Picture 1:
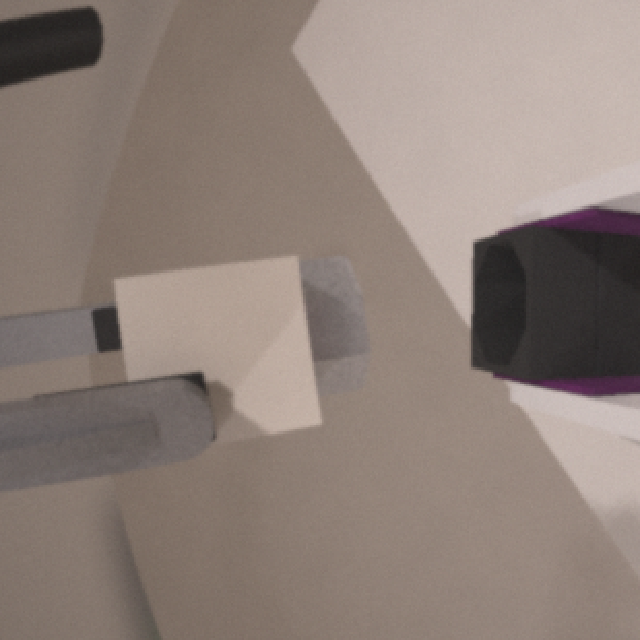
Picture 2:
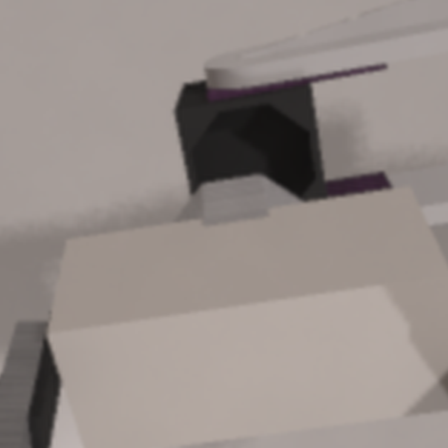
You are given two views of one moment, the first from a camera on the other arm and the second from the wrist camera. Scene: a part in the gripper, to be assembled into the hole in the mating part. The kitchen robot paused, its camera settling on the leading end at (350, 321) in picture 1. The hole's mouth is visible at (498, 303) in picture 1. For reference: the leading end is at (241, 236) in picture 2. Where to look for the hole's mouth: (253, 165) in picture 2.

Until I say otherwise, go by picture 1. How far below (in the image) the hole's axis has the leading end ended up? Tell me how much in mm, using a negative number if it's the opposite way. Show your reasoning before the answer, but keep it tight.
Leading end at (350, 321), hole at (498, 303)
Gap along the axis ≈ 30.7 mm
Pushed straight in, it lands at (492, 323)
Its miss has a component of 20.0 px down in the image
Scale that way ≈ 4.71 px/mm
Offset = 20.0 / 4.71 = 4.2 mm
=> 4.2
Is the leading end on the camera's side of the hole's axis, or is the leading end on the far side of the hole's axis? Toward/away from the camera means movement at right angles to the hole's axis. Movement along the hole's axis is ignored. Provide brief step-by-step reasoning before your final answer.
Picture 1: leading end at (350, 321), hole at (498, 303)
Picture 2: leading end at (241, 236), hole at (253, 165)
Let g be the gap along the axis, d the offset away from picture 1's camera, and s the offset downward in picture 1
s ≈ 4.3 mm
In picture 1 it looks 29.0 mm out along the axis: 0.91 g + 0.42 d - 0.01 s = 29.0
In picture 2 it looks -2.1 mm across the axis (right is positive): -0.99 d + 0.16 s = -2.1
Solving: g = 30.6 mm, d = 2.8 mm
=> far side
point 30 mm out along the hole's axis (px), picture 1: (357, 299)
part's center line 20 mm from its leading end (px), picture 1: (251, 336)
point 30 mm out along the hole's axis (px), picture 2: (252, 211)
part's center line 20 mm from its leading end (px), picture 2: (247, 295)
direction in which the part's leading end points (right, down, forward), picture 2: [0.00, -0.54, 0.84]
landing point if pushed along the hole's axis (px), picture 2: (243, 185)
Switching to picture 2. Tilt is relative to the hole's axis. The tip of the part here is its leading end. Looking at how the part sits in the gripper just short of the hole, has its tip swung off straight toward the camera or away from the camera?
Its tip has swung 9° toward the camera.
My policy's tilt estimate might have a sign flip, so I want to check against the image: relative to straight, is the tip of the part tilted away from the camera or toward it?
The tip is tilted toward the camera.
